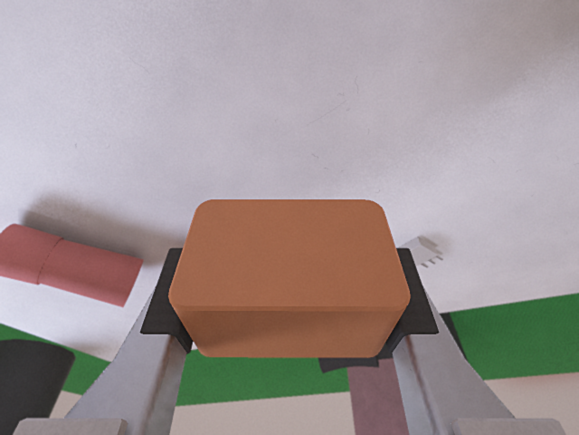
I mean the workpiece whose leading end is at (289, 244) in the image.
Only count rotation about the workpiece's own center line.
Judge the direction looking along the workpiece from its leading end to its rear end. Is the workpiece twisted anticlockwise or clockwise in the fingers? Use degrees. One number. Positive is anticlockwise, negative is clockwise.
0

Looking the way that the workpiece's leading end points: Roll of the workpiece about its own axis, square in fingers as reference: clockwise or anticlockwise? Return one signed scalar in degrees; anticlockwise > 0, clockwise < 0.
0
